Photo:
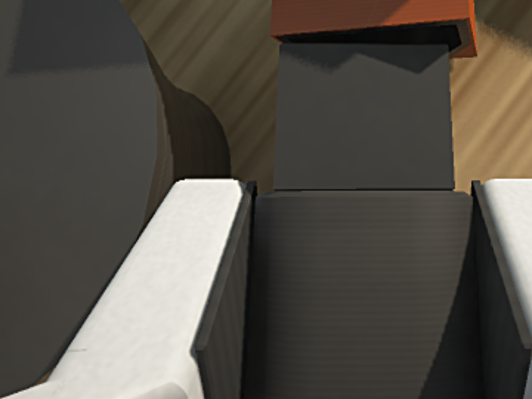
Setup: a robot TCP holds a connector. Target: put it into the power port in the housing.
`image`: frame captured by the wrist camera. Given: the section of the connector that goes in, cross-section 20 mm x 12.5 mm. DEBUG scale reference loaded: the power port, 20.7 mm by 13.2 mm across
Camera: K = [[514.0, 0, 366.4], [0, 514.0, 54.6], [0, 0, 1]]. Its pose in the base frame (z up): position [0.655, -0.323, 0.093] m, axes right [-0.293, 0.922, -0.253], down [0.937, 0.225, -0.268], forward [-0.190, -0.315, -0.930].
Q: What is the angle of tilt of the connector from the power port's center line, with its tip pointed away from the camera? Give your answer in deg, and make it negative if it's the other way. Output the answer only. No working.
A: 0

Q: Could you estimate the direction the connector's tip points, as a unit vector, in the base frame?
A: [-0.95, -0.31, 0.00]

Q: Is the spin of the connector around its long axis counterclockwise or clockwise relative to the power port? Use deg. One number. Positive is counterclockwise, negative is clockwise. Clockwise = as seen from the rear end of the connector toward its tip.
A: -15

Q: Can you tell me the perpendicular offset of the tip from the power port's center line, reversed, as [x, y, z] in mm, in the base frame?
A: [-0.7, 2.2, -0.1]

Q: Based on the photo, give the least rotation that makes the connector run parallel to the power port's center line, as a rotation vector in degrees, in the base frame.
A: [0, 0, 0]
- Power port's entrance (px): (381, 47)
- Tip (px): (363, 57)
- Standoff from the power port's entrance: 1.3 mm
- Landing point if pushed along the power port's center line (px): (363, 48)
